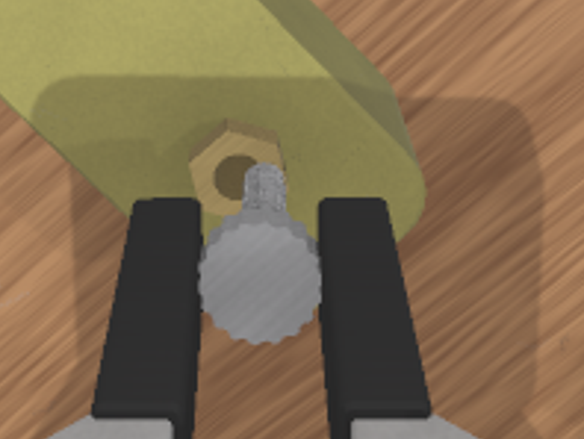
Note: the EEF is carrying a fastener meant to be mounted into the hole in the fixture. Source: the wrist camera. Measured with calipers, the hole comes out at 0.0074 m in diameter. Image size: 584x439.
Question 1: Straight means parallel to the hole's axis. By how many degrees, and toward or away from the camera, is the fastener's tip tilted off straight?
9 degrees, away from the camera.
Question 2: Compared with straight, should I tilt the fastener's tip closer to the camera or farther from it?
Closer to the camera.
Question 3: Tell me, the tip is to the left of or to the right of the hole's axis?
Right
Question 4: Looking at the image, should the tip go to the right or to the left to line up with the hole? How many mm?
Left, 3.7 mm
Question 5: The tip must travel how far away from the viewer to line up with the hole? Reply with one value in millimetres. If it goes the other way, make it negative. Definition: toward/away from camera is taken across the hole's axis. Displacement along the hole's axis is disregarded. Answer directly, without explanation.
-0.4
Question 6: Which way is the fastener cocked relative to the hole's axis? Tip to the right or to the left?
Right
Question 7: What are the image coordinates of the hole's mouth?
[238, 177]
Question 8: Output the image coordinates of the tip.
[264, 181]
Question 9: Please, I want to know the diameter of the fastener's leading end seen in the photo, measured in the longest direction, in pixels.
40 px
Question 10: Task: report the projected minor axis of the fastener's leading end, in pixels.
39 px
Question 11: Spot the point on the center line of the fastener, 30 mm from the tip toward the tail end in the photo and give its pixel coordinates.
[260, 276]
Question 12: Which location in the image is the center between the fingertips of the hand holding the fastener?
[260, 249]
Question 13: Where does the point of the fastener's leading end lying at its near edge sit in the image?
[264, 162]
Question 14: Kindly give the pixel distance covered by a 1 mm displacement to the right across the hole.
7.0
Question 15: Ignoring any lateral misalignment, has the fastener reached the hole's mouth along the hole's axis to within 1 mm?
Yes
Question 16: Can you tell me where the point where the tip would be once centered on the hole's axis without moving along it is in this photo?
[238, 179]
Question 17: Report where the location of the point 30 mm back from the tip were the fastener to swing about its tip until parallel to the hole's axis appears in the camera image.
[271, 313]
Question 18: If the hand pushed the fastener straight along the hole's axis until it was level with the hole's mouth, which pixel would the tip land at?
[264, 179]
